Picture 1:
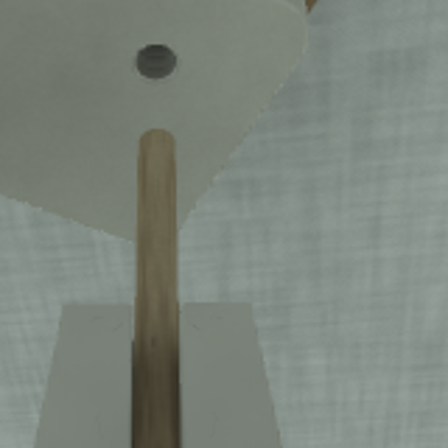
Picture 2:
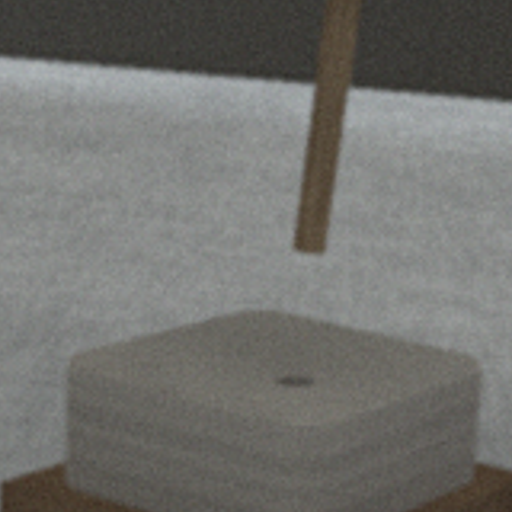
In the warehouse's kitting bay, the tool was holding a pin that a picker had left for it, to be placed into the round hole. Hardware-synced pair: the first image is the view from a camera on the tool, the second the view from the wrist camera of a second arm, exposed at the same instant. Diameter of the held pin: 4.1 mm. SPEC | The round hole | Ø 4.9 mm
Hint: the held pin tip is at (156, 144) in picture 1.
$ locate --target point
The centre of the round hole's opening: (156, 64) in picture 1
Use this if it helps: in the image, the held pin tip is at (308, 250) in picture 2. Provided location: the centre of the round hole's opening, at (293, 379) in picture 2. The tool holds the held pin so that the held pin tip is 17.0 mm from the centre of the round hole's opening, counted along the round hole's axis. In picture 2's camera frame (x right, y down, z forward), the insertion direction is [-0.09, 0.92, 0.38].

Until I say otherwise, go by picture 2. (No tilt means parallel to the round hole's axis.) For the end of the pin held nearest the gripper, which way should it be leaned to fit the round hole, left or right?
left
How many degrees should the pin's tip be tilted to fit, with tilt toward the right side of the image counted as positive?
5°
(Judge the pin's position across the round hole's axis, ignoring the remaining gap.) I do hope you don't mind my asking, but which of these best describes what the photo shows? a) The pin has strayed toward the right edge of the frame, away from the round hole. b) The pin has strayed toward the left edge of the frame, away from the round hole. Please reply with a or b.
a
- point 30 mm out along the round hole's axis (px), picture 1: (156, 231)
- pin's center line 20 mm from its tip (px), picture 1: (156, 256)
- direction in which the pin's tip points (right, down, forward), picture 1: [0.08, -0.72, 0.69]
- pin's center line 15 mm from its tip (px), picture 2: (325, 131)
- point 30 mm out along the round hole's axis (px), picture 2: (304, 144)
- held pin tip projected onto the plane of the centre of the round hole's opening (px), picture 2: (302, 381)
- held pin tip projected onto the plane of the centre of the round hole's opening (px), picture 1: (156, 55)
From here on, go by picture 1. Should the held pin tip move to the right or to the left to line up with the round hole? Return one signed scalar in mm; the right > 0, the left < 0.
-0.1
